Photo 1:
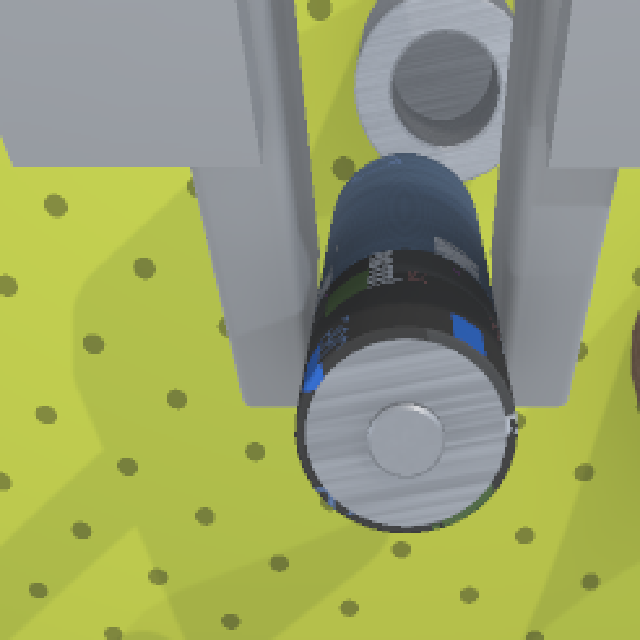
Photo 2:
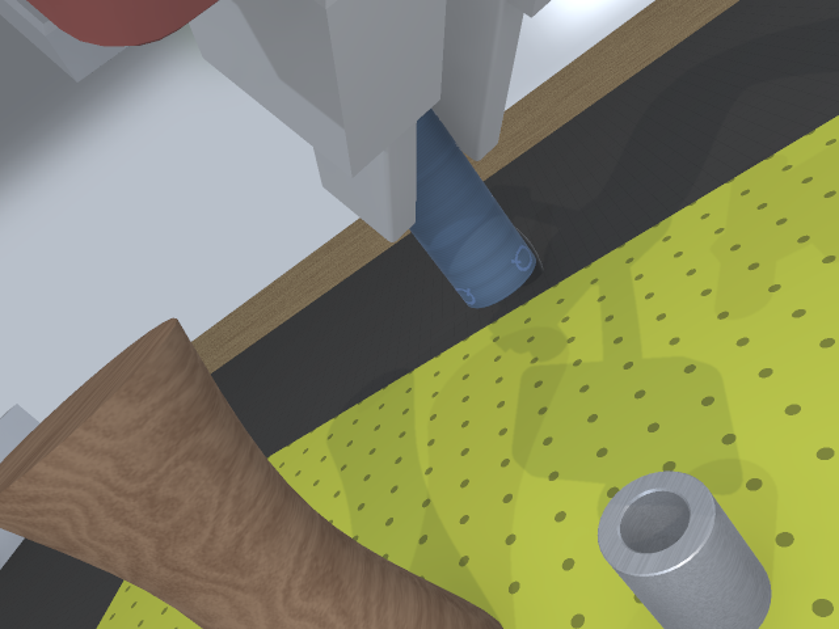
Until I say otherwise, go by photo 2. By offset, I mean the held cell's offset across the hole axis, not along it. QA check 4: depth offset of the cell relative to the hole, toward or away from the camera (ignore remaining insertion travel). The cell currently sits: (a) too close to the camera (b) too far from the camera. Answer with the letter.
b

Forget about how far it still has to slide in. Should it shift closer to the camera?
Yes

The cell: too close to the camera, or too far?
Too far

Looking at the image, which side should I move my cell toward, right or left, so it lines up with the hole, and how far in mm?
Left, 5.7 mm
